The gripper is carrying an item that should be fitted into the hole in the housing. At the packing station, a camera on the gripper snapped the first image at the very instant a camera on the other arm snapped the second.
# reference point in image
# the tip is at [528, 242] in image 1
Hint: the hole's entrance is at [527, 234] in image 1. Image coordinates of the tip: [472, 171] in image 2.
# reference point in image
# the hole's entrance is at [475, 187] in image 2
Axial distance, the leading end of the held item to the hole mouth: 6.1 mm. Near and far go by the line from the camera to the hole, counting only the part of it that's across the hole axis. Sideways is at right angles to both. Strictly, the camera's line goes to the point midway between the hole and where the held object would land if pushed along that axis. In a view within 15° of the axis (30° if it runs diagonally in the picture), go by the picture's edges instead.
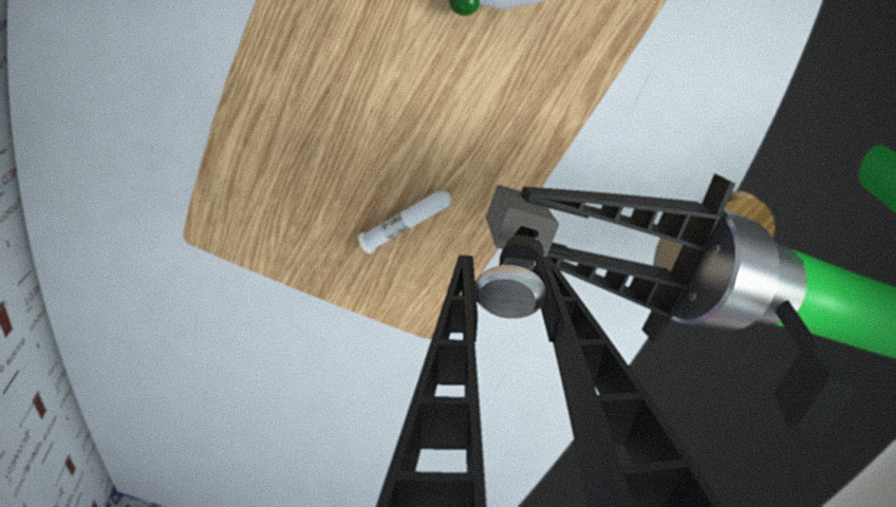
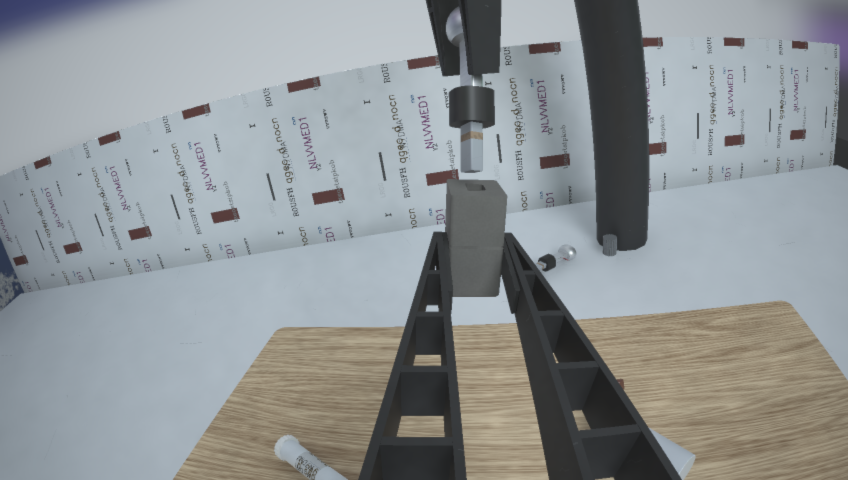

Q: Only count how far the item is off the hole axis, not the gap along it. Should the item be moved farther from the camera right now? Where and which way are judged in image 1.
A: No

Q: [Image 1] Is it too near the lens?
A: No
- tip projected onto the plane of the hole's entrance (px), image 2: [471, 187]
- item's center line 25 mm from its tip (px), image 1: [521, 259]

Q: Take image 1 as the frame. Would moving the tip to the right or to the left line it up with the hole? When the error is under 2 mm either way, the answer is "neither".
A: neither
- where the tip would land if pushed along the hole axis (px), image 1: [525, 237]
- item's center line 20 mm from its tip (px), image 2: [471, 120]
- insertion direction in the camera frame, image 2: [-0.01, 0.94, 0.35]
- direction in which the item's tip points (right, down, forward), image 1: [0.27, -0.31, 0.91]
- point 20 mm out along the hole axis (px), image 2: [477, 135]

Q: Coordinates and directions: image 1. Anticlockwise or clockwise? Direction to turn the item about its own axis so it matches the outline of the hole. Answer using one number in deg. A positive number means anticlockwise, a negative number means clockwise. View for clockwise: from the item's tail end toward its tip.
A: -16

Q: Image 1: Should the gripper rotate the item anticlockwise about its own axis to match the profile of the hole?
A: no

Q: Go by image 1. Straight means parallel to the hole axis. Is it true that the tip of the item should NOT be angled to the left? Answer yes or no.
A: no

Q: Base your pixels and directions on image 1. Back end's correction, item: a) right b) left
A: a

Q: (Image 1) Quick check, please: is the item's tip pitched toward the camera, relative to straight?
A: No

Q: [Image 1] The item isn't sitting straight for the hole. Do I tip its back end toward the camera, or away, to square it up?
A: Away
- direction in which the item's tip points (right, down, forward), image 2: [0.00, 1.00, 0.05]

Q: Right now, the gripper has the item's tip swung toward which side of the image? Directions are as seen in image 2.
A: Right

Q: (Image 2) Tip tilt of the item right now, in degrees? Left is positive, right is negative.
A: -3°

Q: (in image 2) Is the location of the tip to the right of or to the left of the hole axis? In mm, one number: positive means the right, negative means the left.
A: -1.5

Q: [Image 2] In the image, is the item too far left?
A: Yes
